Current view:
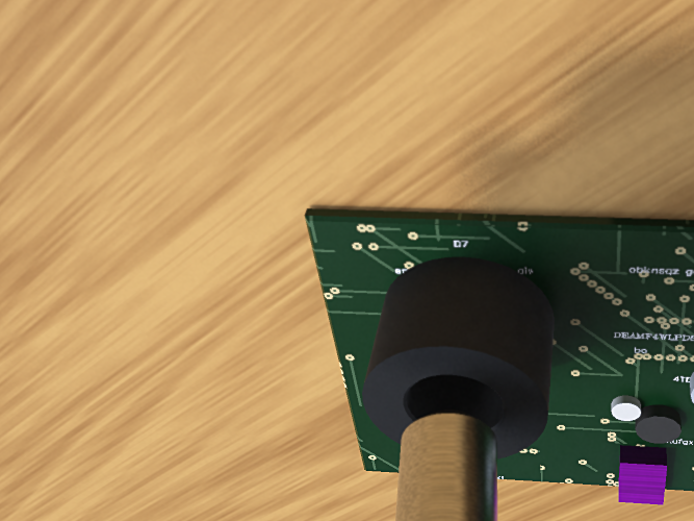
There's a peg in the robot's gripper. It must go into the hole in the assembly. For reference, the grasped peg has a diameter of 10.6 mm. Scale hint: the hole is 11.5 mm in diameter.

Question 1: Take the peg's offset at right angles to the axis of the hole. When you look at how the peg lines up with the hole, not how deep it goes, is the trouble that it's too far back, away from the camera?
No

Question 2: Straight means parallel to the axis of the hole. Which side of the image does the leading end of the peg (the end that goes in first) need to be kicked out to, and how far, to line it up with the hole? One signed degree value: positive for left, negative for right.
-6.0°

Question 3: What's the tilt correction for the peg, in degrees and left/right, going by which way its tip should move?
6.0° right
